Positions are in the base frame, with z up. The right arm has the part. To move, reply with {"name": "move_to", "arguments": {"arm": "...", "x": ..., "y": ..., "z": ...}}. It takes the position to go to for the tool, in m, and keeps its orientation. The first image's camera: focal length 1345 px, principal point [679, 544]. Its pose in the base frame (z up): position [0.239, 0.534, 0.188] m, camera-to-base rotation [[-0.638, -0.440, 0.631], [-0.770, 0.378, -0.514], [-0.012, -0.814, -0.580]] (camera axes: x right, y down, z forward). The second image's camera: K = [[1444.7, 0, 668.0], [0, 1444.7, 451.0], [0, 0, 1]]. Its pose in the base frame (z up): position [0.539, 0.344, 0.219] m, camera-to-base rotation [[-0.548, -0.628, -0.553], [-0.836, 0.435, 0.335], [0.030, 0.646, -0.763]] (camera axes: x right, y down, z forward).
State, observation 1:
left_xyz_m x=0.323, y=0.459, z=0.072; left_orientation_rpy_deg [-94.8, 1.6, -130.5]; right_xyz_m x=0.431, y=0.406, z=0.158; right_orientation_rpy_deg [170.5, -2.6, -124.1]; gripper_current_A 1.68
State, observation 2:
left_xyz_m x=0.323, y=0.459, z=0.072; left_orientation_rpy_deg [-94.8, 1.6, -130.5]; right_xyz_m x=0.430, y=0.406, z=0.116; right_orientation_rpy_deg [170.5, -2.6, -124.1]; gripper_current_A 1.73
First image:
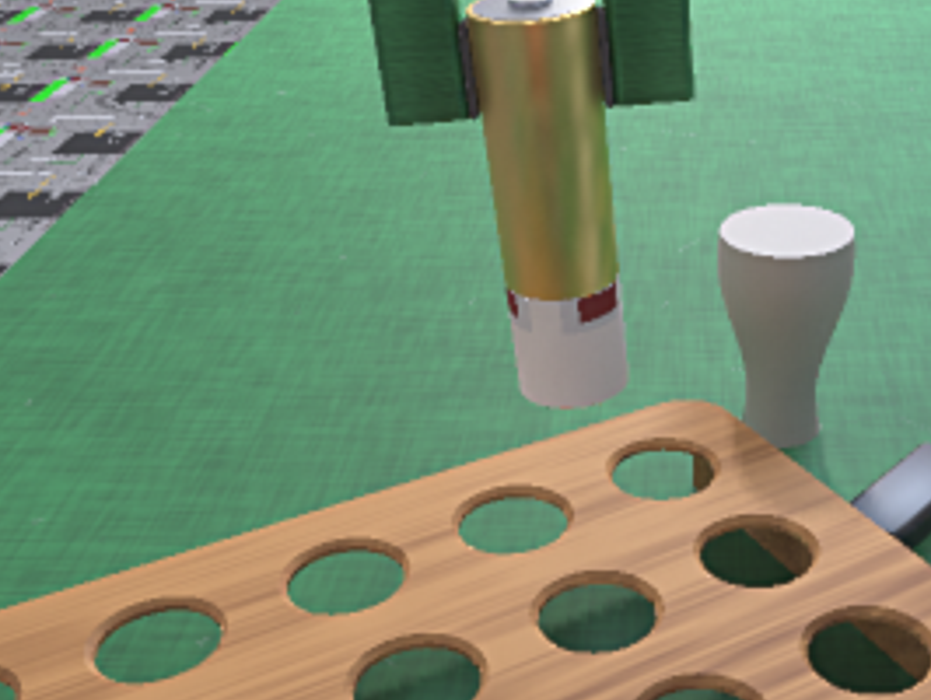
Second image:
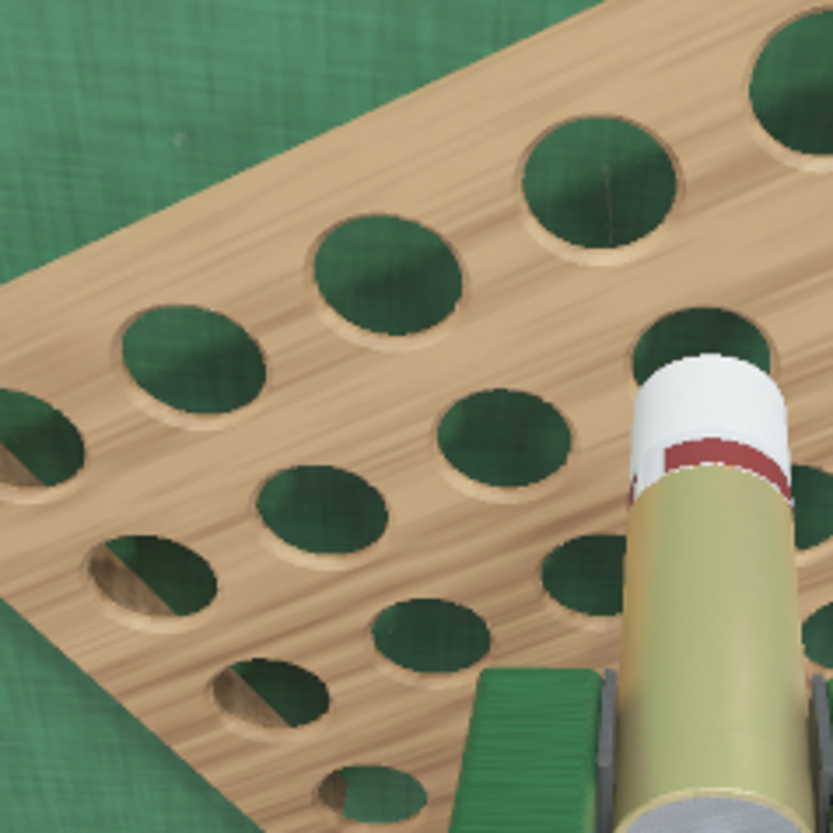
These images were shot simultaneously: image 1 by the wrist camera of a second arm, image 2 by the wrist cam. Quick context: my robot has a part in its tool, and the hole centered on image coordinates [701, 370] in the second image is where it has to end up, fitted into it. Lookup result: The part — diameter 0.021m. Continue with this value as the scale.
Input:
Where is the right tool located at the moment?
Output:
x=0.430, y=0.406, z=0.116
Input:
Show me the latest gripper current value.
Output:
1.73 A
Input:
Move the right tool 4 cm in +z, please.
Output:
{"name": "move_to", "arguments": {"arm": "right", "x": 0.430, "y": 0.406, "z": 0.156}}
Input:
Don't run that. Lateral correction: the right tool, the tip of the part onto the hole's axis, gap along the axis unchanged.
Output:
{"name": "move_to", "arguments": {"arm": "right", "x": 0.411, "y": 0.417, "z": 0.116}}
